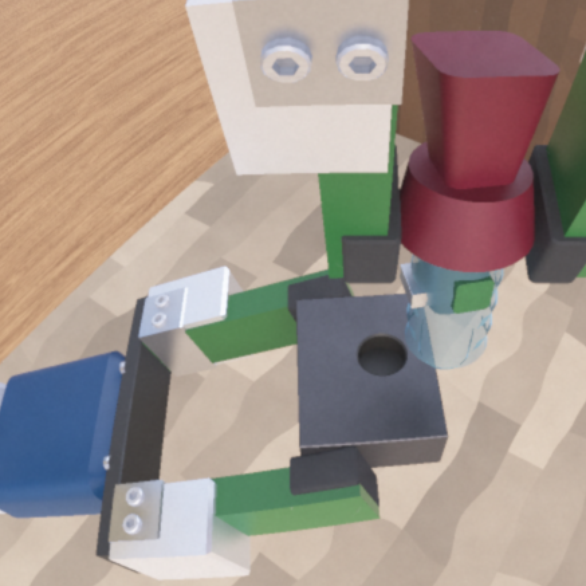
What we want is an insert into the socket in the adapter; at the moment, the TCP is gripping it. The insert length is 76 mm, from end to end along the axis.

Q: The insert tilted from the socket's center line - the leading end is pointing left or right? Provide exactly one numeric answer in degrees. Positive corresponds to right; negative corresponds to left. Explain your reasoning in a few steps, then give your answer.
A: Leading end at (443, 352)
50 mm back along its center line: (469, 179)
If it were straight, that would be at (473, 194)
The difference has a component of 4.8 px left
At about 5.38 px/mm, that's 4.8 / 5.38 = 0.9 mm
Its back end leans asin(0.9 / 50) = 1° that way, so its leading end points right
Answer: +1

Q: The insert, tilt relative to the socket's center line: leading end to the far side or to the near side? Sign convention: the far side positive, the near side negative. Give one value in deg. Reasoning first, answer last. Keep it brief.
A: If it were straight, the insert would be seen about 35° from end-on
It's seen about 40° from end-on
Its back end leans 40 - 35 = 5° to the far side, so its leading end points to the near side
Answer: -5

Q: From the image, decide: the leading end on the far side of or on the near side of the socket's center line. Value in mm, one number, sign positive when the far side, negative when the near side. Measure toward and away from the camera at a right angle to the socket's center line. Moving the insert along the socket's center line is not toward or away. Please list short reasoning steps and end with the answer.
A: Leading end at (443, 352), socket at (382, 354)
Gap along the axis ≈ 11.6 mm
Pushed straight in, it lands at (437, 377)
Its miss has a component of 15.7 px to the near side
Scale that way ≈ 3.15 px/mm
Offset = 15.7 / 3.15 = 5.0 mm
Answer: -5.0

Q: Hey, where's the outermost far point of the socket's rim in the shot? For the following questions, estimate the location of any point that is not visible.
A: (385, 335)

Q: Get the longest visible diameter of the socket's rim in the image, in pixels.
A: 48

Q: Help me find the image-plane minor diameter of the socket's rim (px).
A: 39

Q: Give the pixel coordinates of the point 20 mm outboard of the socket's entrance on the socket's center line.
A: (385, 307)

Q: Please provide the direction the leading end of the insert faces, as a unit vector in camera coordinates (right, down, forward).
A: [0.05, 0.72, 0.69]

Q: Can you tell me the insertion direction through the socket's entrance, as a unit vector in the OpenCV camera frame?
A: [0.05, 0.66, 0.75]

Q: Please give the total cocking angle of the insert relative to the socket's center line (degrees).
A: 5
